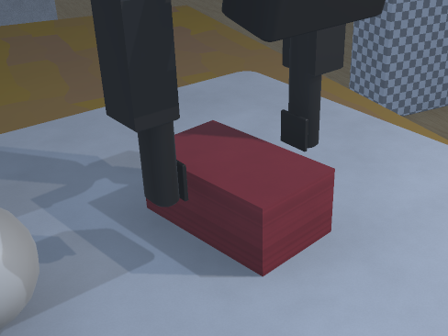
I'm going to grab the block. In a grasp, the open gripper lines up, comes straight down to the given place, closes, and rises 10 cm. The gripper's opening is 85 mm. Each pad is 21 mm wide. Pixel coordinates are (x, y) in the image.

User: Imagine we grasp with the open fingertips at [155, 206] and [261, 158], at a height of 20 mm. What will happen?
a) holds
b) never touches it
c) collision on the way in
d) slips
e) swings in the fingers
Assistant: a
